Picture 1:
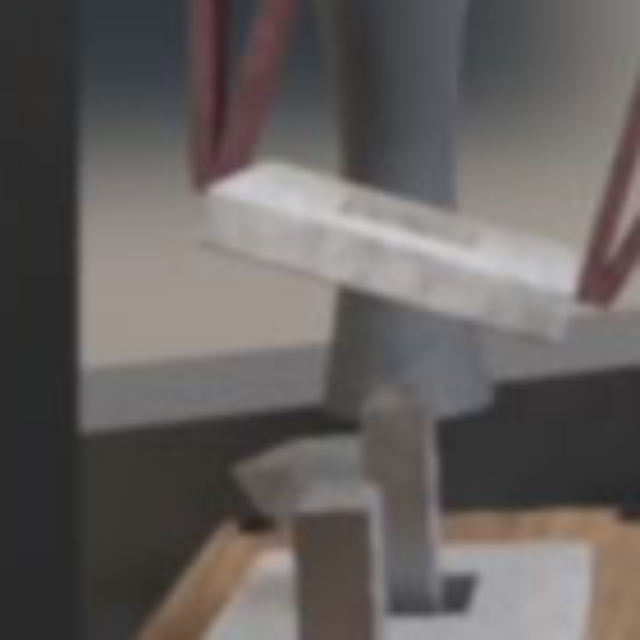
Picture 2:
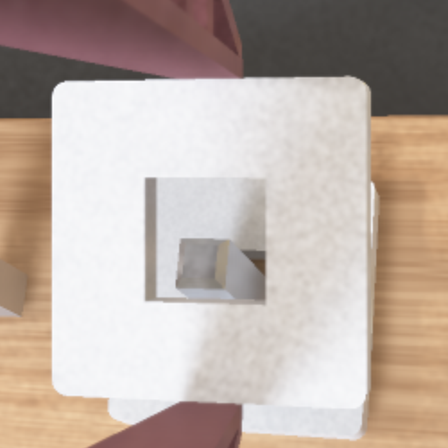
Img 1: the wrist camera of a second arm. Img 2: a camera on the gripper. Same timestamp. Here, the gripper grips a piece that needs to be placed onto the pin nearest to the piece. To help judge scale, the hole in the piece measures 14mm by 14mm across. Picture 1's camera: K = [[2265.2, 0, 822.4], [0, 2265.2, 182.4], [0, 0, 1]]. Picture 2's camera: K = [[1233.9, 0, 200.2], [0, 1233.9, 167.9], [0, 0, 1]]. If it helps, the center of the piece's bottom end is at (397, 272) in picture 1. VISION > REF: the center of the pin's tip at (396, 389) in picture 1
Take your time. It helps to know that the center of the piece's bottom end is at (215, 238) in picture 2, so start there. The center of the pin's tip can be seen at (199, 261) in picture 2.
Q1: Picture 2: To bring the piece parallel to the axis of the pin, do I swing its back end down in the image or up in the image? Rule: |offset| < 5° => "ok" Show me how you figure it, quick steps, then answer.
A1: Leading end at (215, 238)
10 mm back along its center line: (193, 243)
If it were straight, that would be at (191, 214)
The difference has a component of 27.8 px down in the image
At about 8.91 px/mm, that's 27.8 / 8.91 = 3.1 mm
Its back end leans asin(3.1 / 10) = 18° that way, so its leading end points up in the image
=> up
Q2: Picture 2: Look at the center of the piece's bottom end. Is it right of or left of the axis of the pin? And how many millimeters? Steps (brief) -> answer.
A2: Leading end at (215, 238), pin at (199, 261)
Gap along the axis ≈ 11.3 mm
Pushed straight on, it lands at (238, 261)
Its miss has a component of 38.6 px right
Scale that way ≈ 7.78 px/mm
Offset = 38.6 / 7.78 = 5.0 mm
=> right, 5.0 mm
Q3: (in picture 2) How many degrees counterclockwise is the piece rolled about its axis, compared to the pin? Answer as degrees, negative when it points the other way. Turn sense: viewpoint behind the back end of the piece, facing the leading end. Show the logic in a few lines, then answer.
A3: Across its leading end, its midline runs from (215, 82) to (215, 393)
Matched to the pin, that would run from (217, 82) to (213, 393)
So it's rolled about 1° counterclockwise
=> 1
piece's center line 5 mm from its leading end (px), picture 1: (410, 225)
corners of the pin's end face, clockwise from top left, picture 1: (378, 385), (420, 384), (415, 393), (372, 395)
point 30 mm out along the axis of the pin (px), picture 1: (384, 95)
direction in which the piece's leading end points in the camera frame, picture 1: [-0.29, 0.96, 0.06]
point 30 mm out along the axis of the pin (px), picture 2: (121, 191)
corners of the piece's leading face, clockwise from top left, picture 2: (68, 84), (371, 79), (371, 400), (68, 387)
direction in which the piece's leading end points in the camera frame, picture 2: [0.24, 0.00, 0.97]
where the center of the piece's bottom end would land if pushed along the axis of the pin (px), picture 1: (401, 379)
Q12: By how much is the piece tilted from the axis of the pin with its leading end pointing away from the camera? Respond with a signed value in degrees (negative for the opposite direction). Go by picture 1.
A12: 0
